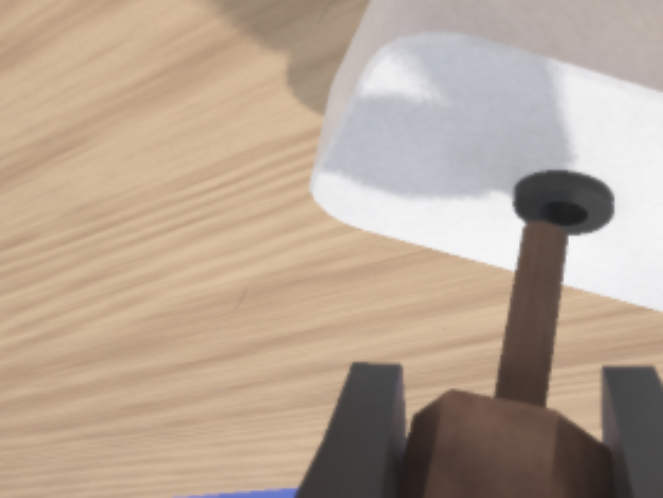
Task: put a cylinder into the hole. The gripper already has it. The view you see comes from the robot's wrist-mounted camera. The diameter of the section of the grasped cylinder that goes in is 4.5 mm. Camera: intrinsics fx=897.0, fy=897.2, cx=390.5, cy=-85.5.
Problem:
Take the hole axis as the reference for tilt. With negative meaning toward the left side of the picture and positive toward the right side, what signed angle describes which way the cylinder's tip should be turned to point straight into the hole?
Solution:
-7°
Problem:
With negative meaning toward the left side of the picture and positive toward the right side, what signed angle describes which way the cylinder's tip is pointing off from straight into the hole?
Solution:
+7°
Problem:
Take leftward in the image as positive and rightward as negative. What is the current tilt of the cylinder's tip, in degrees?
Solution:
-7°
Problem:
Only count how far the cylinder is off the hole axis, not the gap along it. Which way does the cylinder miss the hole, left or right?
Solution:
left
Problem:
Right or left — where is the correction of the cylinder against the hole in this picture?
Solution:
Right
